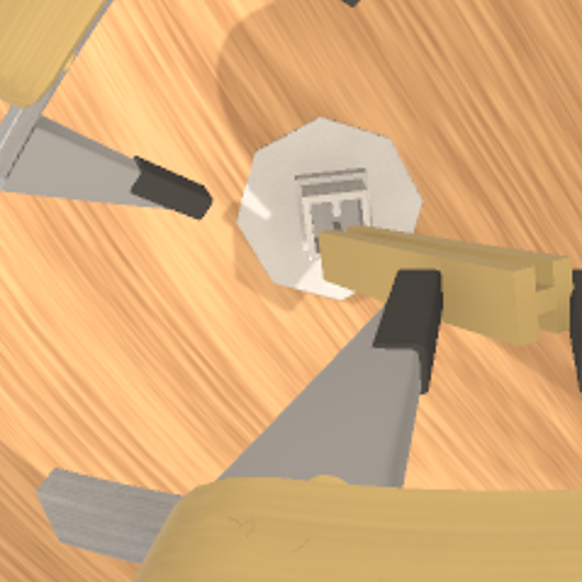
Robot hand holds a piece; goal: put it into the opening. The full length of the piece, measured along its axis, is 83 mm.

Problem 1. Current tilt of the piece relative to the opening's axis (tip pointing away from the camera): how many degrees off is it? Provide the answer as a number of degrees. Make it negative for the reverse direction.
4.5

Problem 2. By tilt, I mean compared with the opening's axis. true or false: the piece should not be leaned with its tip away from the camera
true

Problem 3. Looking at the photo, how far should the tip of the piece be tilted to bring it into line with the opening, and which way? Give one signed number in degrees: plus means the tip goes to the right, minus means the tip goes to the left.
22.9°

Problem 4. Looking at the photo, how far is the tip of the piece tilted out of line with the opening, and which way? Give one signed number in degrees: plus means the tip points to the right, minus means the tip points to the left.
-22.9°

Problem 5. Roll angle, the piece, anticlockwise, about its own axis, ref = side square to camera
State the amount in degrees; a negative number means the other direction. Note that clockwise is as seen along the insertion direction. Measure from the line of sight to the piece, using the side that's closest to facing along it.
22.3

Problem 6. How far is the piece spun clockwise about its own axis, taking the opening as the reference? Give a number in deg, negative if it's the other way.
2.7

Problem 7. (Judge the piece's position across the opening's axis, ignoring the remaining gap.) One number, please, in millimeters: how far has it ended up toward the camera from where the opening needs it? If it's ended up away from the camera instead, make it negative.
-3 mm

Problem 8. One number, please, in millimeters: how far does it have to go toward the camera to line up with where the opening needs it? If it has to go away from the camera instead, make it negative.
+3 mm
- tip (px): x=342, y=252
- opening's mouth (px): x=338, y=226
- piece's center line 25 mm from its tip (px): x=386, y=263

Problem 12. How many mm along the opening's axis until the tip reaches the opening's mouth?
Unclear at this size: about 10 to 31 mm. A closer look would settle it.
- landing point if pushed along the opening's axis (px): x=338, y=236
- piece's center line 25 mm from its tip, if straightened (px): x=349, y=282
